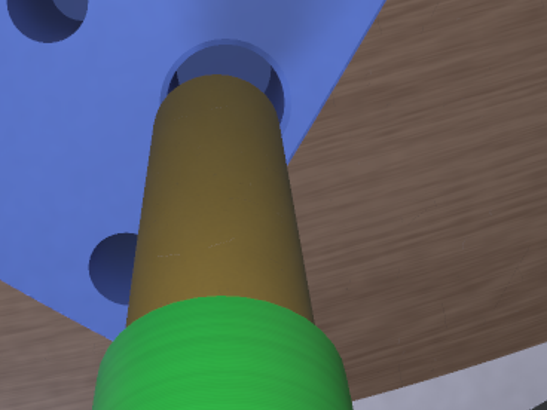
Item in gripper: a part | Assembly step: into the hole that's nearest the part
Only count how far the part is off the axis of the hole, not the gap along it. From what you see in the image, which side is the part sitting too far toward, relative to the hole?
The left
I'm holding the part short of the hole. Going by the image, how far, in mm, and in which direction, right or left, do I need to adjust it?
2 mm, right
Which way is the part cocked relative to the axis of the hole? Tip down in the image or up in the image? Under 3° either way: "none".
up
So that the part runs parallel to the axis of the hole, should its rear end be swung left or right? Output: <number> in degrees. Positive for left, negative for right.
0.3
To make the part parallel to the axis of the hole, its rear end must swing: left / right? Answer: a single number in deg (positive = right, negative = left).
-0.3
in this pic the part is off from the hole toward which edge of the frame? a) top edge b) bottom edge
b
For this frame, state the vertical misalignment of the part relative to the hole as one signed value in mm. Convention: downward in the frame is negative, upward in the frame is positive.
-3 mm
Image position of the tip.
(216, 133)
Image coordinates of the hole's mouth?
(225, 104)
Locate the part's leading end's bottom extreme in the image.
(217, 188)
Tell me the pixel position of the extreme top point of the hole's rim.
(225, 45)
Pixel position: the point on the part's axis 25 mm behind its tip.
(217, 181)
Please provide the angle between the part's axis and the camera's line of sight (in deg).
25.2
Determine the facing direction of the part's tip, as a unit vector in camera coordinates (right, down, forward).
[-0.05, -0.31, 0.95]
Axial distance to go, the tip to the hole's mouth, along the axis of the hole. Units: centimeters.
Can't tell exactly from nearly end-on: probably 0.5 to 2.9 cm. A look from the side would help.
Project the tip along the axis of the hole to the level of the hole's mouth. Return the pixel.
(216, 115)
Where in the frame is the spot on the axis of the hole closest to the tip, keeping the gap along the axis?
(226, 121)
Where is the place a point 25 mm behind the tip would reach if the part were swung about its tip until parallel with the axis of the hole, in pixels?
(216, 158)
